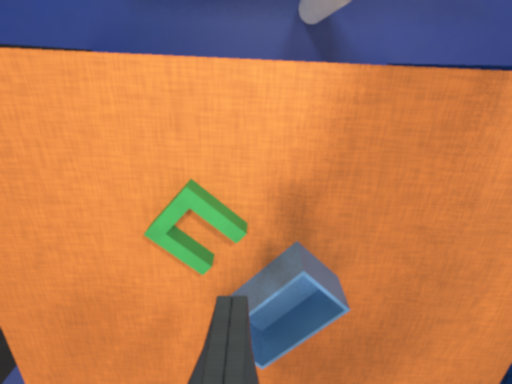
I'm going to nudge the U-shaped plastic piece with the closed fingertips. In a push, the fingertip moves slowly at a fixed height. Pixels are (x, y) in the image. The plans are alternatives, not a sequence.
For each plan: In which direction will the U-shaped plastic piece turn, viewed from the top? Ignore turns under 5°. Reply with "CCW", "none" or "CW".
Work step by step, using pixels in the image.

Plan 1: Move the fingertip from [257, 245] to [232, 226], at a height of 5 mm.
Center of mass: [192, 225]
Looking along the push, its line passes 25 mm right of the center of mass.
Pushing on the right turns it counterclockwise.
Answer: CCW

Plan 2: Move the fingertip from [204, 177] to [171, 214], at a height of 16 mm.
Center of mass: [192, 225]
Looking along the push, its line passes 25 mm right of the center of mass.
Pushing on the right turns it counterclockwise.
Answer: CCW
